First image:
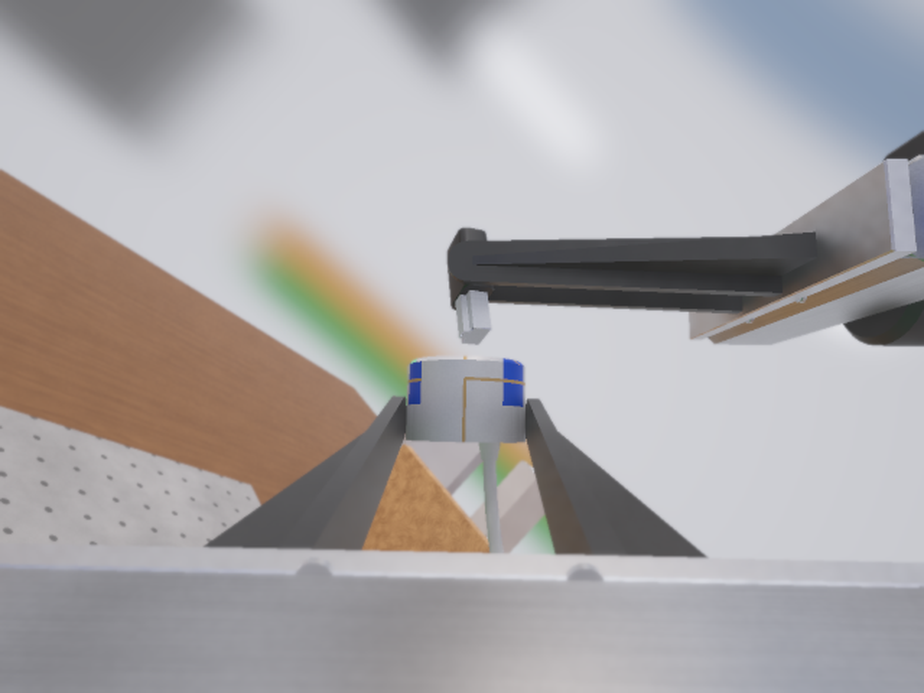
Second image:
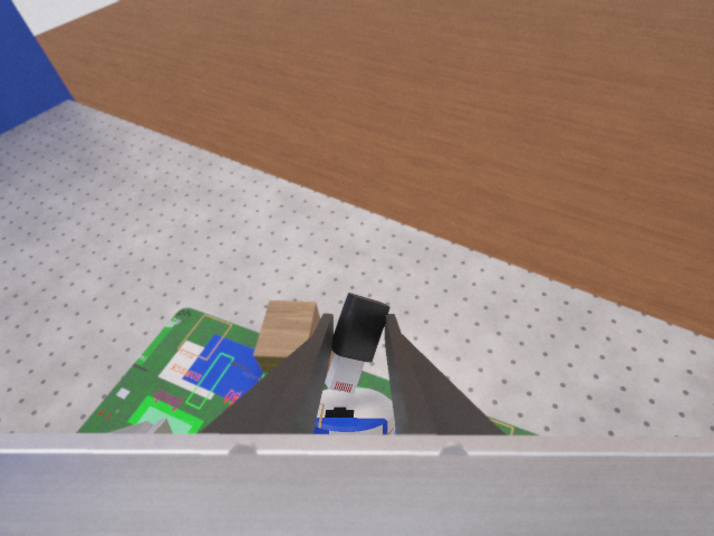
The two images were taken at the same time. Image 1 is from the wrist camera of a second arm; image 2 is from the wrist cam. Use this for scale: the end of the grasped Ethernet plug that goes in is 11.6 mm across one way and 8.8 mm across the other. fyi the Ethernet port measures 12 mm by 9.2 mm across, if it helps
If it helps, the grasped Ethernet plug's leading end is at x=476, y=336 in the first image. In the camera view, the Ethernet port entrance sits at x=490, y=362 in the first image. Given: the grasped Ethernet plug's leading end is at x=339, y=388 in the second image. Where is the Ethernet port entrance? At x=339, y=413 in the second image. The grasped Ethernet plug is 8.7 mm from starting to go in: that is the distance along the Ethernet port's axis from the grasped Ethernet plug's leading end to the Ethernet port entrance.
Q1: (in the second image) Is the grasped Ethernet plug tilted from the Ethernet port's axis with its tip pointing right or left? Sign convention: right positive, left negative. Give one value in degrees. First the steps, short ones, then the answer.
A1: Tip at x=339, y=388
30 mm back along its center line: x=361, y=321
If it were straight, that would be at x=338, y=319
The difference has a component of 23.2 px right
At about 2.4 px/mm, that's 23.2 / 2.4 = 9.7 mm
Its rear end leans asin(9.7 / 30) = 19° that way, so its tip points left
Answer: -19

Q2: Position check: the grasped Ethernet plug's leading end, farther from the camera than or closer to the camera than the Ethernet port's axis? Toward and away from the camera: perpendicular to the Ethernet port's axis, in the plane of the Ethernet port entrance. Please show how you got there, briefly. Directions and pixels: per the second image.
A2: The second image: tip at x=339, y=388, Ethernet port at x=339, y=413
The first image: tip at x=476, y=336, Ethernet port at x=490, y=362
Let g be the gap along the axis, d the offset away from the second image's camera, and s the offset to the right in the second image
s ≈ -0.1 mm
In the second image it looks 10.0 mm out along the axis: 0.89 g + 0.46 d = 10.0
In the first image it looks -5.0 mm across the axis (right is positive): -1.0 d - 0.09 s = -5.0
Solving: g = 8.6 mm, d = 5.0 mm
Answer: farther

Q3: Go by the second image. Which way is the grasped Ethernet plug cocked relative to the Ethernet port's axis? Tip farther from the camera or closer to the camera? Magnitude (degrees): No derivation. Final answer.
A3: closer, 6 deg

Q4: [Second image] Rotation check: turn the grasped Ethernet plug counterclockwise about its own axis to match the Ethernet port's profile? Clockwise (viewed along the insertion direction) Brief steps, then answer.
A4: Across its tip, its midline runs from x=326, y=386 to x=351, y=390
Matched to the Ethernet port, that would run from x=326, y=384 to x=352, y=392
So it's rolled about 22° counterclockwise
Answer: no

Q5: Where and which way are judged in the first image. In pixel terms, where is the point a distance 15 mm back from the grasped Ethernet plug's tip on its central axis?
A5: x=472, y=299

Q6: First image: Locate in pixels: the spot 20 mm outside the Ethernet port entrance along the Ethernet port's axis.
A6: x=491, y=304

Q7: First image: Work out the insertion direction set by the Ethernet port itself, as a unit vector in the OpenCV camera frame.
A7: [-0.02, 0.99, -0.14]

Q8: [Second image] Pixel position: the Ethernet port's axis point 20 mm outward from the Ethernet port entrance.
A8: x=339, y=367

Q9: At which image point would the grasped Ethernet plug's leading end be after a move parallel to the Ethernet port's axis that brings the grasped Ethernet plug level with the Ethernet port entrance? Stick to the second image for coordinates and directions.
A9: x=339, y=407

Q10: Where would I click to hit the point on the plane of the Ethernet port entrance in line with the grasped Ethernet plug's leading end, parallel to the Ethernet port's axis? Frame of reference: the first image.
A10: x=475, y=361
